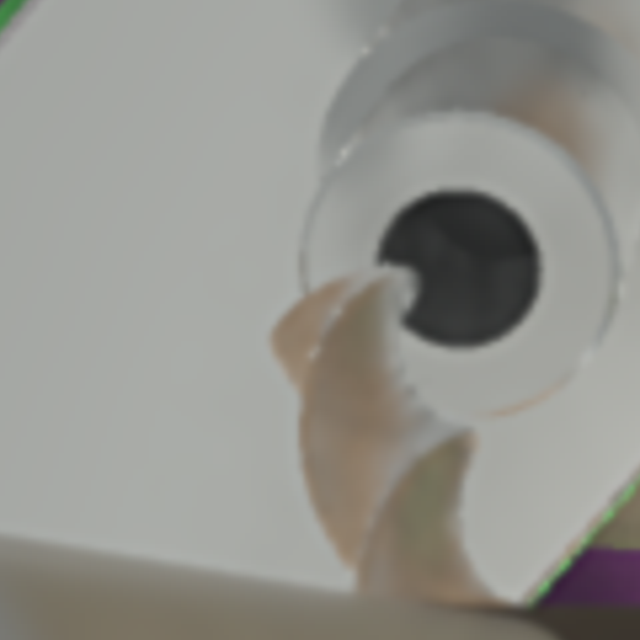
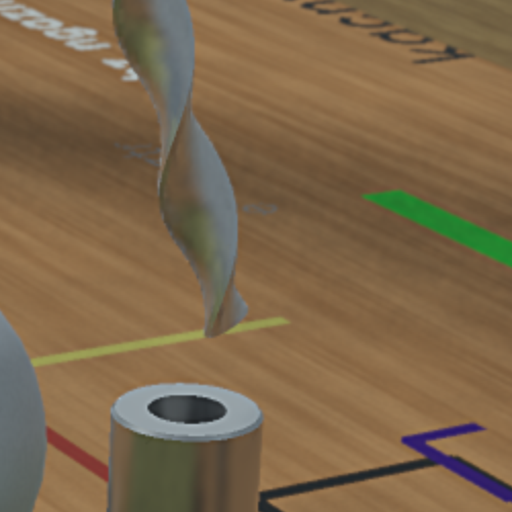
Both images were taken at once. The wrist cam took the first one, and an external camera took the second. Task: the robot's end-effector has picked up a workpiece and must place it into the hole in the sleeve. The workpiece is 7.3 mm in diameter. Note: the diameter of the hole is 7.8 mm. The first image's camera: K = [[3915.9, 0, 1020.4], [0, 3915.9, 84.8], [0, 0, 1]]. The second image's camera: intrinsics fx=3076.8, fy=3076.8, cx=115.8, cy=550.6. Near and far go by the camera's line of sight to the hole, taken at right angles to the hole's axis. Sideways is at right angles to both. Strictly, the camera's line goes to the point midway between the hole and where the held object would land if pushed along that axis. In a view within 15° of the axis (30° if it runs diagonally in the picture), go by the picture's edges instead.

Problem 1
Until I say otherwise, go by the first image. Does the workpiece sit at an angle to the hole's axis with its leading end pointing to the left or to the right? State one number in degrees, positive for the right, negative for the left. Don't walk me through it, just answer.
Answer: -16

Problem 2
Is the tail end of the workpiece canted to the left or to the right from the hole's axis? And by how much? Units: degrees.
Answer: 16° right

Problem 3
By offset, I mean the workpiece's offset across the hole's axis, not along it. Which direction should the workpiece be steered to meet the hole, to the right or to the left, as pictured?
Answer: It should be steered to the right.

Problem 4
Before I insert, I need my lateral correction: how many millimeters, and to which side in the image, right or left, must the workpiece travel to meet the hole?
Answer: 4 mm, right
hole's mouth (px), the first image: (459, 269)
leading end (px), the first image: (345, 312)
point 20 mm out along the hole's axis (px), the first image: (399, 391)
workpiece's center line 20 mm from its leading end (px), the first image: (403, 492)
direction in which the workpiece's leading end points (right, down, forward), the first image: [-0.27, -0.31, 0.91]
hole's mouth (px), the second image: (187, 409)
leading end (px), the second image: (226, 321)
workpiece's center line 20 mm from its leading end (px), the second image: (179, 132)
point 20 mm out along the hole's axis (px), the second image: (197, 214)
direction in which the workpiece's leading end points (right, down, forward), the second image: [0.24, 0.86, 0.44]
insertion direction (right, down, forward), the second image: [-0.04, 0.91, 0.40]
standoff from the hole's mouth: 0.9 cm
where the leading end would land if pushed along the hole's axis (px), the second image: (221, 402)
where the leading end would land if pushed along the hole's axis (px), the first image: (372, 263)

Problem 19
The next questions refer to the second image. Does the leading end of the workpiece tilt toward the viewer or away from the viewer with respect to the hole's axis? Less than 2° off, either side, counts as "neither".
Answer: away

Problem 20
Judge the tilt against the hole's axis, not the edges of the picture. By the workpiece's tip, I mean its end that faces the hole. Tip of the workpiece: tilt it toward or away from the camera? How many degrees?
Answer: Toward, 4°

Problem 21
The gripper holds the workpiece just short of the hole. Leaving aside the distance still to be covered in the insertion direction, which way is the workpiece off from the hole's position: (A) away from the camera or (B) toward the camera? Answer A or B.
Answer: A

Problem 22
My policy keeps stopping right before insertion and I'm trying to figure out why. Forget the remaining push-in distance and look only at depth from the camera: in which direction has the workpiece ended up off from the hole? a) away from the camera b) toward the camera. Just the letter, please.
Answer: a

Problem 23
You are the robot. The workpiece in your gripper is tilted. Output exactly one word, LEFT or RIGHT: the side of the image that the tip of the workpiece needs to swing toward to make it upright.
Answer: LEFT
